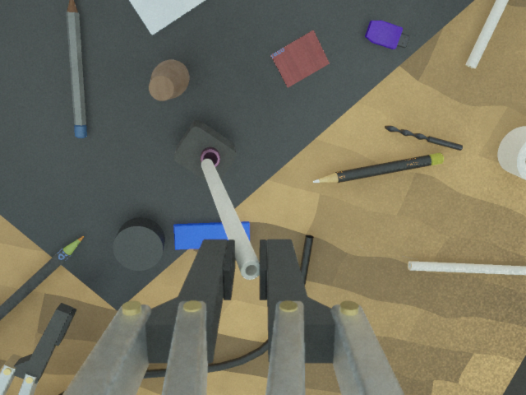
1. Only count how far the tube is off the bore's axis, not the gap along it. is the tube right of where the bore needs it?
no
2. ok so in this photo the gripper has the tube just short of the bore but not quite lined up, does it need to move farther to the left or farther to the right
farther to the right
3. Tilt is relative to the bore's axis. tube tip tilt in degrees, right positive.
-7
